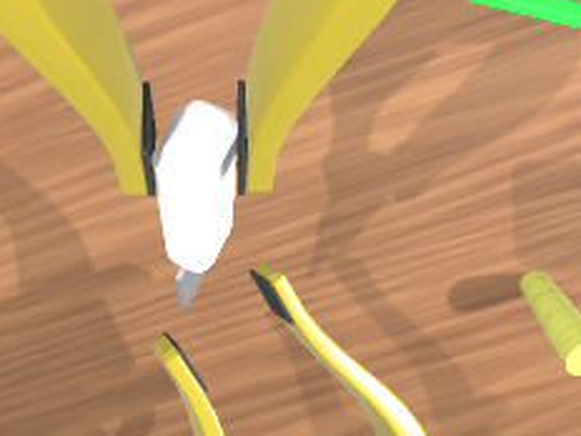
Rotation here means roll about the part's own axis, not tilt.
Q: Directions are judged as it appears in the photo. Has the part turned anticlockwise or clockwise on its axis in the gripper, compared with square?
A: clockwise
